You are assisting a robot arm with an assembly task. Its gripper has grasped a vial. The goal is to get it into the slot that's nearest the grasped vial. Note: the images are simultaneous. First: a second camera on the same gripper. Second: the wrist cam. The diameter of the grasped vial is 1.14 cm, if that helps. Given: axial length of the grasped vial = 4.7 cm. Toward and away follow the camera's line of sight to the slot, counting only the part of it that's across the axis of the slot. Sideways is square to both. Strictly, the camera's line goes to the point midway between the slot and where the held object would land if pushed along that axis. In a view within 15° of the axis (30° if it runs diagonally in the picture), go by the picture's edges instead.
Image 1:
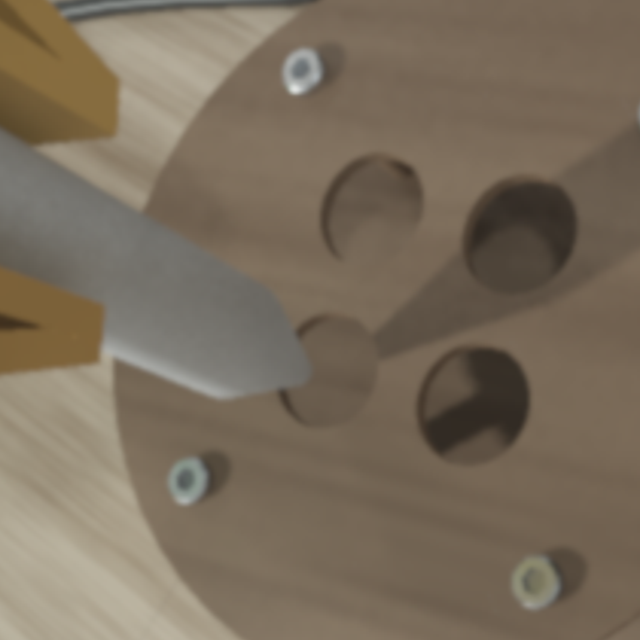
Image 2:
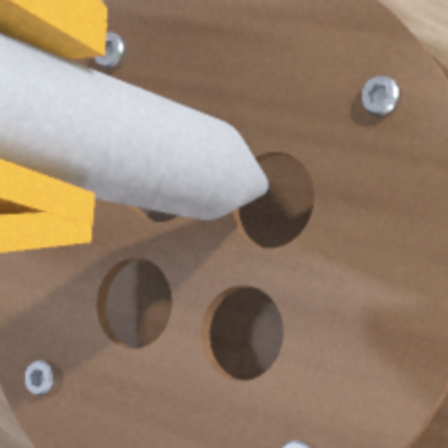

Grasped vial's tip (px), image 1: [300, 371]
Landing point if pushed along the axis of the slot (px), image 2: [275, 191]
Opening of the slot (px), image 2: [271, 200]

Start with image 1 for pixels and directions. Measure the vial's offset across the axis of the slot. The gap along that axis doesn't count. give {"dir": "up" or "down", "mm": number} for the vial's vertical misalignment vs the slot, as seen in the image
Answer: {"dir": "down", "mm": 1.2}

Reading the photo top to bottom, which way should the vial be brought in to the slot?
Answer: Toward the top
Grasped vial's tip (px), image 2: [258, 184]

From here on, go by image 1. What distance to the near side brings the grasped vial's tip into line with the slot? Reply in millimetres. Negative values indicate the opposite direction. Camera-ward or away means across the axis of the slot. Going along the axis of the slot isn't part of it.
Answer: 0.1
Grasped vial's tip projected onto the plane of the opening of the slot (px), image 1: [321, 380]
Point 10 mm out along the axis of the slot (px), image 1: [267, 344]
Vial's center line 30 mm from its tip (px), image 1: [60, 252]
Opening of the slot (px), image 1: [326, 370]
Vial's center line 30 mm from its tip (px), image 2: [70, 129]

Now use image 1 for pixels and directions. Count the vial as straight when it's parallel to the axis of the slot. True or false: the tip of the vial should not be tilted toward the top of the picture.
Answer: False

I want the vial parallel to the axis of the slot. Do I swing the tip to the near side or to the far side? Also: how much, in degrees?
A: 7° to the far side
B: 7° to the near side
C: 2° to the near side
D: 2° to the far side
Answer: D

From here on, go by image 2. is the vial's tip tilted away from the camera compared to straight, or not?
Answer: yes

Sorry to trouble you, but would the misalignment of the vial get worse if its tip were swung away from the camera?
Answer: Yes
